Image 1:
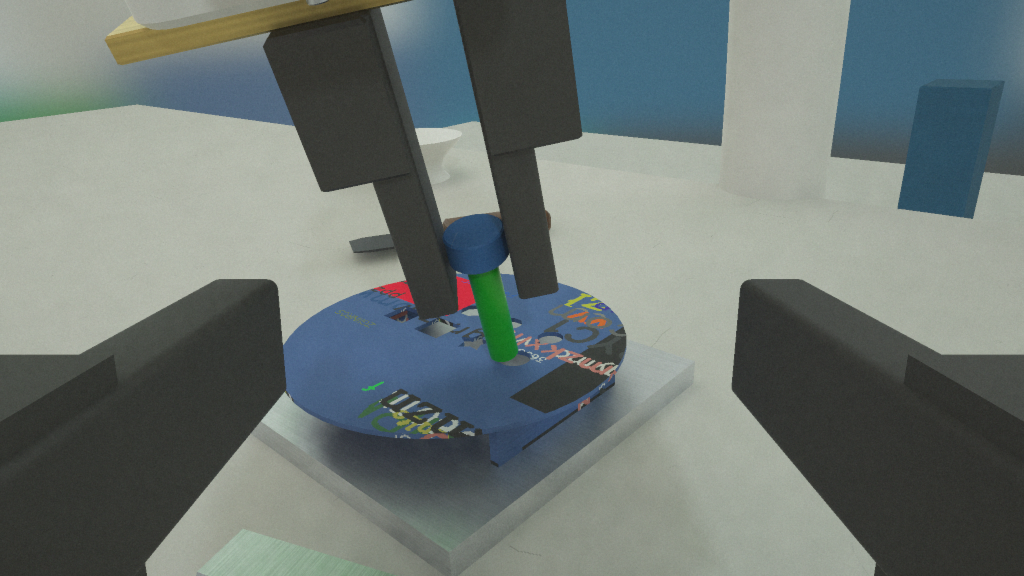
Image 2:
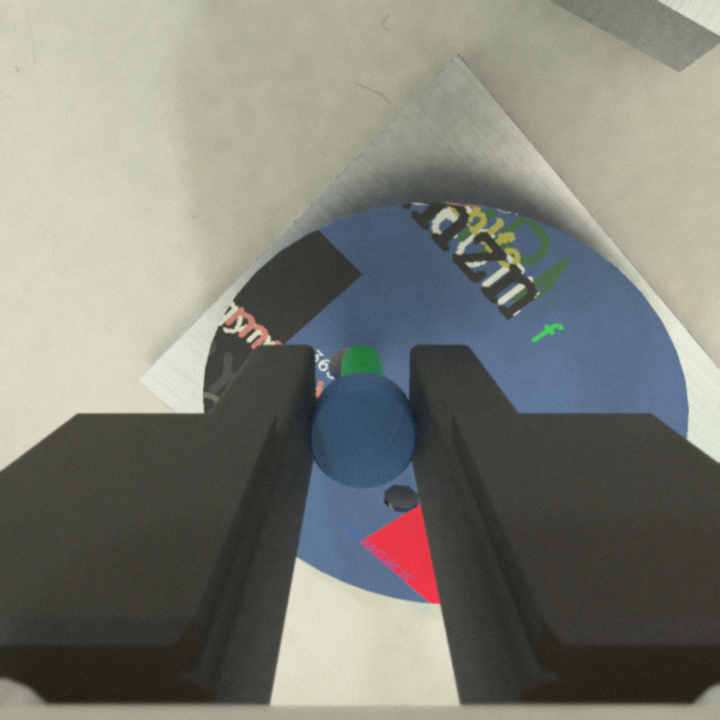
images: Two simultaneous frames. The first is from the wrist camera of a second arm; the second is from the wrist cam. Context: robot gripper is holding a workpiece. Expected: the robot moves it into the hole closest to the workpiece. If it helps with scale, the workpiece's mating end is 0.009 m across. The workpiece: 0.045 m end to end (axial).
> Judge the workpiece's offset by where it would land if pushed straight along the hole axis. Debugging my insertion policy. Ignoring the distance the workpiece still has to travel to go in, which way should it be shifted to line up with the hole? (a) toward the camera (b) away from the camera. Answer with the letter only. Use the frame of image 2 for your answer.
b

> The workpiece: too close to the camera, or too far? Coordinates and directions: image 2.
Too close

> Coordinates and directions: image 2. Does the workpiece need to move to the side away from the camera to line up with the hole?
Yes

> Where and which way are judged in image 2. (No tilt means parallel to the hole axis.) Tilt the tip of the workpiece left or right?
Right

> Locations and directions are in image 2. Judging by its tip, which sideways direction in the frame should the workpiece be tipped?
Right

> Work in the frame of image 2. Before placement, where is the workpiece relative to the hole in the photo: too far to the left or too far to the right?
It's too far to the right.

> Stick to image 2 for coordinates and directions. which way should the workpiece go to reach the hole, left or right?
left

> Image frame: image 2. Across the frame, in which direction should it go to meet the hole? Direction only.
left

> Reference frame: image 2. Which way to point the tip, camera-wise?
Toward the camera.

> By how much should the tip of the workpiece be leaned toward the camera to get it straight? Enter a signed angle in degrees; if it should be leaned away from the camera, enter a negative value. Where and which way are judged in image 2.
17°

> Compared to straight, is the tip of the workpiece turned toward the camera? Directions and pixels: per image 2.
No
